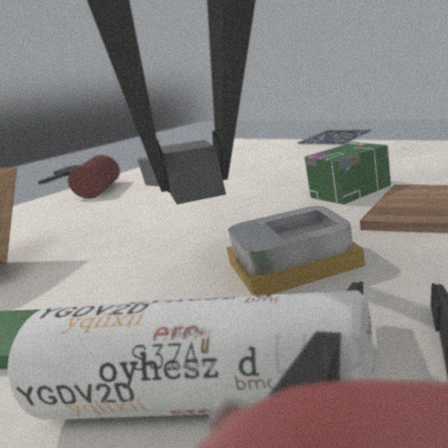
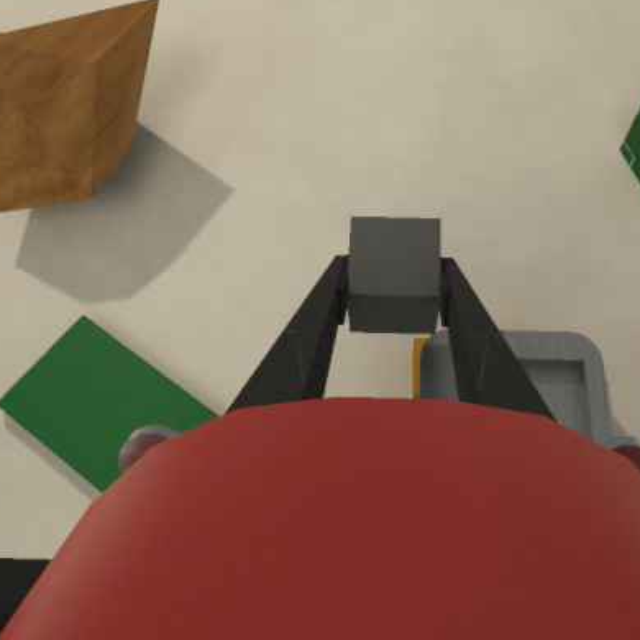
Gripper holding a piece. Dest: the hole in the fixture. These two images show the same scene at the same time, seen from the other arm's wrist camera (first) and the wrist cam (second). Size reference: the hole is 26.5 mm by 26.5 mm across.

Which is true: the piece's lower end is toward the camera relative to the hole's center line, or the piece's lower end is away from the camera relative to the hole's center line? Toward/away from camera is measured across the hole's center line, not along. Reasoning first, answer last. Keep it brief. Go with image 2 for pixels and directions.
Image 2: lower end at [393, 295], hole at [537, 408]
Image 1: lower end at [197, 194], hole at [301, 223]
Let g be the gap along the axis, d the offset away from image 2's camera, and s the offset to the right in image 2
s ≈ -42.4 mm
In image 2 it looks 2.3 mm out along the axis: 0.34 g + 0.89 d + 0.32 s = 2.3
In image 1 it looks 19.0 mm out along the axis: 0.95 g + 0.32 d = 19.0
Solving: g = 16.1 mm, d = 11.7 mm
=> Away
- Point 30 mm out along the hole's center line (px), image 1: [289, 157]
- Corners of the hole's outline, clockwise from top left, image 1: [264, 222], [317, 209], [339, 224], [282, 239]
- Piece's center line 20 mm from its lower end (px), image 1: [185, 149]
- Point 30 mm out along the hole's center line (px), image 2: [563, 370]
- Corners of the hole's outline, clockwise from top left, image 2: [483, 357], [583, 360], [595, 463], [487, 460]
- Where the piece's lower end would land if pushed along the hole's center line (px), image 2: [392, 320]
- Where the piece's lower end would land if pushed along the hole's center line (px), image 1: [206, 229]
